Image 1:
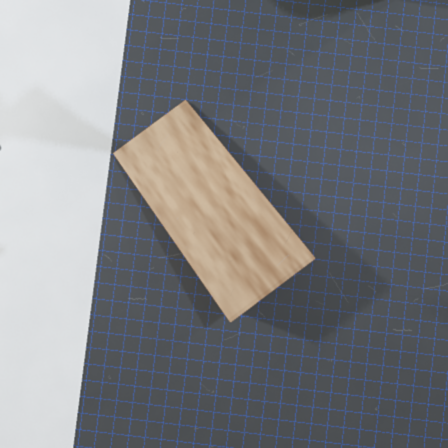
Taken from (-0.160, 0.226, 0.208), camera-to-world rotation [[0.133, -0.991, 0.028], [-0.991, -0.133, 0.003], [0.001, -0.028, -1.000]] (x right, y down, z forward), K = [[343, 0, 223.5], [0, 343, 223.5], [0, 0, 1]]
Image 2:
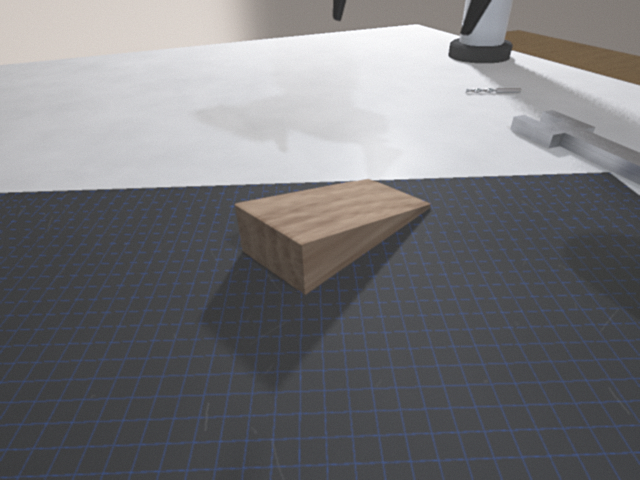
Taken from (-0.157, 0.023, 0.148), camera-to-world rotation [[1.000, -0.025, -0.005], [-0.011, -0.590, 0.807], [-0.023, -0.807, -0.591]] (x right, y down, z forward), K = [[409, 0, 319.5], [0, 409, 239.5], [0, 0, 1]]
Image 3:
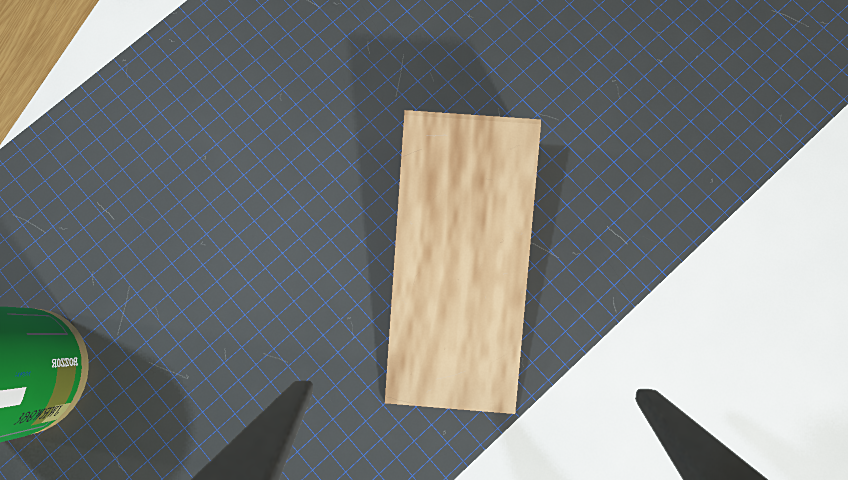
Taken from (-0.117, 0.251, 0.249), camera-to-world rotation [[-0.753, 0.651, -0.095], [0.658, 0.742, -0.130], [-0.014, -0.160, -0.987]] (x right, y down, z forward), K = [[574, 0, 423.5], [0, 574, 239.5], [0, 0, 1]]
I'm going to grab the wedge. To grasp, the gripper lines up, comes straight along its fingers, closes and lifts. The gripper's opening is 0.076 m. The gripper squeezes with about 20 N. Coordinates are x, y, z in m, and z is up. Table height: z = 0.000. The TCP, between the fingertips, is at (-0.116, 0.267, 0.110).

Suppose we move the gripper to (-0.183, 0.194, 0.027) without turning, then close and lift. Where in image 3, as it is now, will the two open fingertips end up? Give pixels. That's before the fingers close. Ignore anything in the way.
(368, 117) and (555, 119)

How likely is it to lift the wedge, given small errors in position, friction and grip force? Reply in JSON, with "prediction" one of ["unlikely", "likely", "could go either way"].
{"prediction": "could go either way"}
